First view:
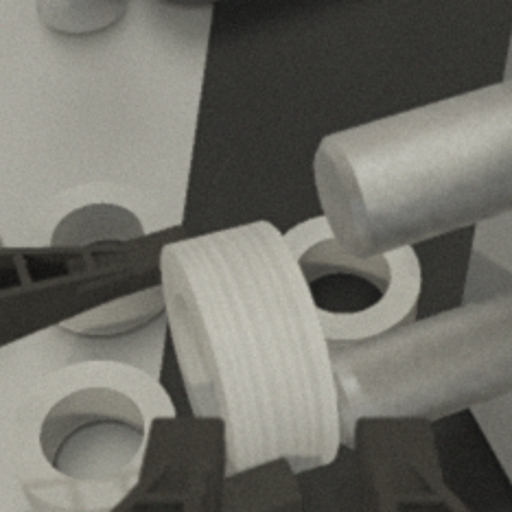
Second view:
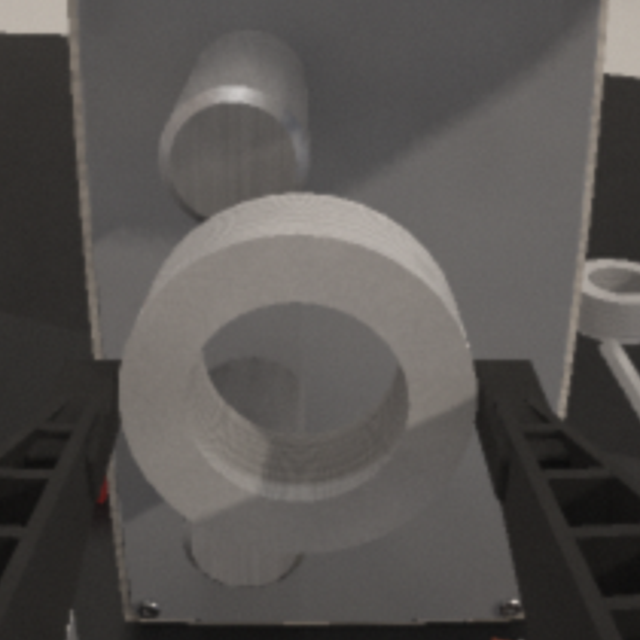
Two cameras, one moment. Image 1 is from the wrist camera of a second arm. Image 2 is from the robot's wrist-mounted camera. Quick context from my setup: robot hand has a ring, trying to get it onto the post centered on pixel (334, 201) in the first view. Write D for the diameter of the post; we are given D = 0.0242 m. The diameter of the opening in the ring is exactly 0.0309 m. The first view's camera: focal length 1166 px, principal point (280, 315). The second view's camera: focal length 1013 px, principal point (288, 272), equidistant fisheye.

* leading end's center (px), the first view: (293, 342)
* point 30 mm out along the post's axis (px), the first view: (183, 249)
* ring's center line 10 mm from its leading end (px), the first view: (245, 355)
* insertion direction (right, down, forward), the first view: [0.93, -0.31, 0.19]
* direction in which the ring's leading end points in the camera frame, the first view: [0.94, -0.26, 0.22]
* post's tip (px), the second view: (232, 163)
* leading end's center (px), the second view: (300, 347)
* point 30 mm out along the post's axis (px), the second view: (218, 232)
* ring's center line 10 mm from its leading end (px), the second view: (298, 375)
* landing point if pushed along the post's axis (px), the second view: (300, 311)
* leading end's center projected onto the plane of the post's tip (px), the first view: (353, 322)
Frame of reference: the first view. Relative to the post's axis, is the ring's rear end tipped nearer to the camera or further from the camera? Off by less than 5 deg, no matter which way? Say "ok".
ok
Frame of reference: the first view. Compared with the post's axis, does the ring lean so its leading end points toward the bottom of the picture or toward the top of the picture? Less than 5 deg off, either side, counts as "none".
none
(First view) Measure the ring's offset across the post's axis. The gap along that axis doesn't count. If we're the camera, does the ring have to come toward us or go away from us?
toward us
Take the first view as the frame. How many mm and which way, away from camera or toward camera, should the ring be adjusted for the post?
15 mm toward the camera.
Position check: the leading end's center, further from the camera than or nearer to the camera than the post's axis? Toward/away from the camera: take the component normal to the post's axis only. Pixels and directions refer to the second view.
further
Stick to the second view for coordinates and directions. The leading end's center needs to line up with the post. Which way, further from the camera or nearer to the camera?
nearer
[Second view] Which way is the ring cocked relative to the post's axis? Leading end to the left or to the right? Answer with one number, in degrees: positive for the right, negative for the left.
2
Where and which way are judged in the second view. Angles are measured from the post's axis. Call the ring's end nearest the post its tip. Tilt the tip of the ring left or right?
Left
